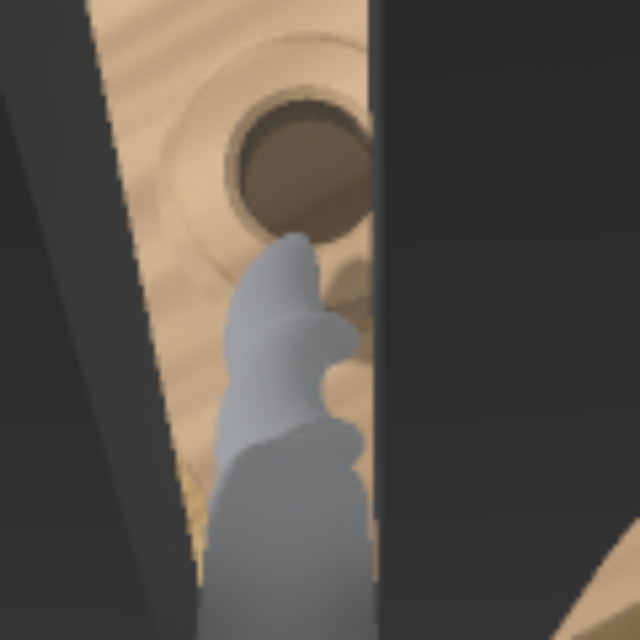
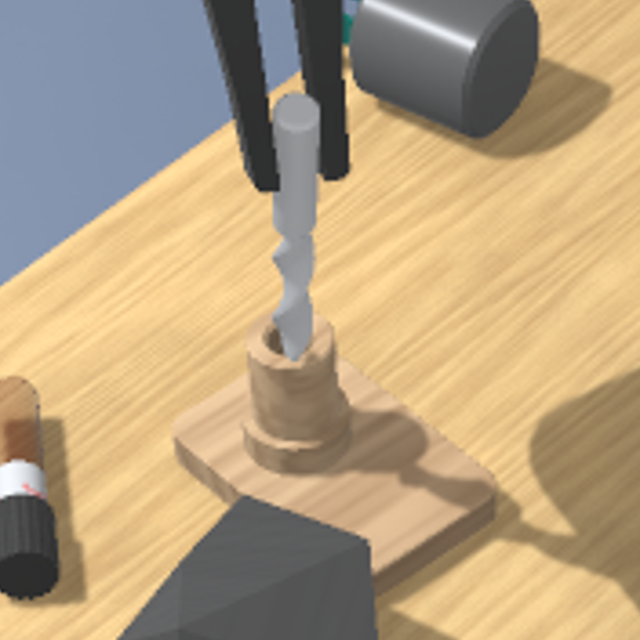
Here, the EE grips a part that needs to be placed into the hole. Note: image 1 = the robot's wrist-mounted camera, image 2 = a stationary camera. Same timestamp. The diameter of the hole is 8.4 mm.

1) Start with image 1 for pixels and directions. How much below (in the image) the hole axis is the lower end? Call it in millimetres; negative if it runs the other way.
7.1
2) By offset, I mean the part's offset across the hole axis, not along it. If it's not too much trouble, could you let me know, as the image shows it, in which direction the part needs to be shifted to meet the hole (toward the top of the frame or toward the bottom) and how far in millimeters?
Toward the top of the frame, 7.1 mm
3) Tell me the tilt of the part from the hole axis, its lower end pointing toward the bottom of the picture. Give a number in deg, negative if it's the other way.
-16
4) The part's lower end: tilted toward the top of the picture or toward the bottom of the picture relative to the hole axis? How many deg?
Up, 16°
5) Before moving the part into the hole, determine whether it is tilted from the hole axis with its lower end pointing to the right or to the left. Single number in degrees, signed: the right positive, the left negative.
-1
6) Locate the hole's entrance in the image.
(308, 171)
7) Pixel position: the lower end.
(292, 293)
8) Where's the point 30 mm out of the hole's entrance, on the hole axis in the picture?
(300, 135)
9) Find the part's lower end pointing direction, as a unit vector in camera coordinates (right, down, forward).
[-0.05, -0.43, 0.90]
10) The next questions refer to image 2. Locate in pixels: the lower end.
(291, 343)
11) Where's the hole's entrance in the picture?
(290, 336)
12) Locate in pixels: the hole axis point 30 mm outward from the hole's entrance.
(280, 202)
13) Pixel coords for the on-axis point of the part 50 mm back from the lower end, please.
(295, 173)
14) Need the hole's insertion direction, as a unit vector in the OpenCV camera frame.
[0.00, 0.57, 0.82]
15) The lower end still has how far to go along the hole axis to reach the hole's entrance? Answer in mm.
4.8 mm
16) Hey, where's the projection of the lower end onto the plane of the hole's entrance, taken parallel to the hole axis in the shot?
(293, 364)
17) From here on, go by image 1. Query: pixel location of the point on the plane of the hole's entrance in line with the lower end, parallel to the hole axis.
(293, 295)
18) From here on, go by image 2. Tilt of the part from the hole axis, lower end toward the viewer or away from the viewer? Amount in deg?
Away, 16°
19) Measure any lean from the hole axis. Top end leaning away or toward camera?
toward
